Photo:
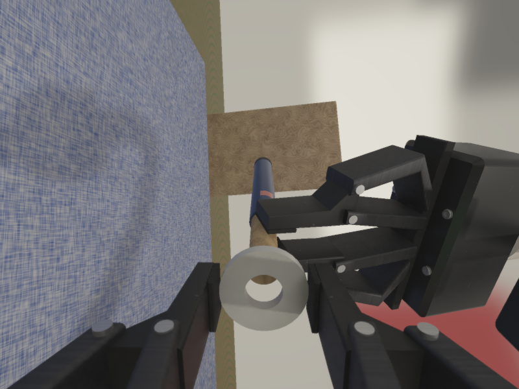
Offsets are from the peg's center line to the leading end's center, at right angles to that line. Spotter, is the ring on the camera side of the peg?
No
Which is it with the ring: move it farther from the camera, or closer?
Move it closer to the camera, 4.3 mm.
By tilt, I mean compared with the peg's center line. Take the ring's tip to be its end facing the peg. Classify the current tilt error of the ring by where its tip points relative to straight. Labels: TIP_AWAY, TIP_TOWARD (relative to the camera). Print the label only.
TIP_AWAY
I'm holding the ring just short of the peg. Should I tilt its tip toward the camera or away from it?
Toward the camera.
